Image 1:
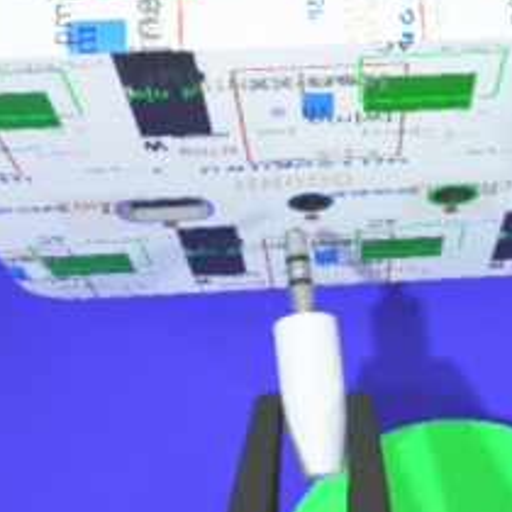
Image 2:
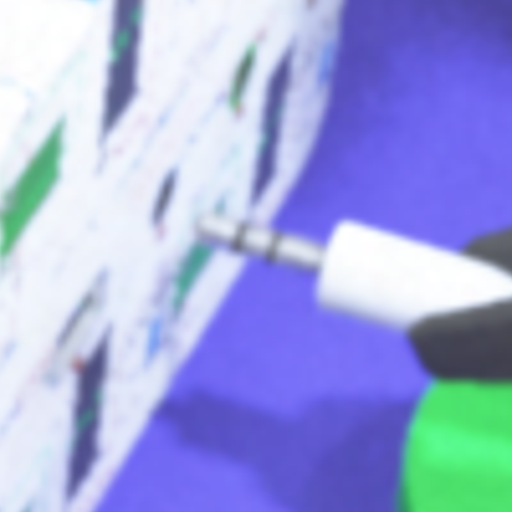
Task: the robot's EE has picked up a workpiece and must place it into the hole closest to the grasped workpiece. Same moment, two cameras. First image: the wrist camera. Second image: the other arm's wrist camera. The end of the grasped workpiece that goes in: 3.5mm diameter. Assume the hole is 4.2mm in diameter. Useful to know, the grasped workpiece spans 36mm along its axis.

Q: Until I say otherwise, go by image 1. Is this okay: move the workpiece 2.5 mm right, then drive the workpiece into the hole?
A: Not yet. Swing the workpiece's tail end 3 degrees left, pivoting on its tip. Then make that move, and slide it straight in.
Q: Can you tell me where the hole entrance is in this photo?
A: (310, 202)
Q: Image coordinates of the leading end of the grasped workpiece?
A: (294, 231)
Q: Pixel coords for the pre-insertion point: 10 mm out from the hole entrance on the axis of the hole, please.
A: (314, 266)
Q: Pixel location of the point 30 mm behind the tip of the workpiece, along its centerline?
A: (318, 433)
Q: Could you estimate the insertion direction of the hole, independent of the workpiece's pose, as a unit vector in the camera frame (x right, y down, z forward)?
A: [-0.07, -0.96, 0.29]
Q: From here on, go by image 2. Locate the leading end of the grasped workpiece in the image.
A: (196, 224)
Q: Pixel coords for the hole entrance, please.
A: (164, 197)
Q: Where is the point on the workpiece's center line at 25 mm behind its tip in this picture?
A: (439, 299)
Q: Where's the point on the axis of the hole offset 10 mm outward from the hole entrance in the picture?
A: (256, 229)
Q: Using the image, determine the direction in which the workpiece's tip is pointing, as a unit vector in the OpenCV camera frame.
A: [-0.92, -0.30, 0.25]
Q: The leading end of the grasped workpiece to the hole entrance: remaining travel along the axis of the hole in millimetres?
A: 4.6 mm
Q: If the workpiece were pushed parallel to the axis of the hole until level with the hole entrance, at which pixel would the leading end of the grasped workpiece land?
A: (154, 209)
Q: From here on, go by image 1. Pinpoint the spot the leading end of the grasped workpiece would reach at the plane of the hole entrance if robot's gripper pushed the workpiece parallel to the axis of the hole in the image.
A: (293, 202)
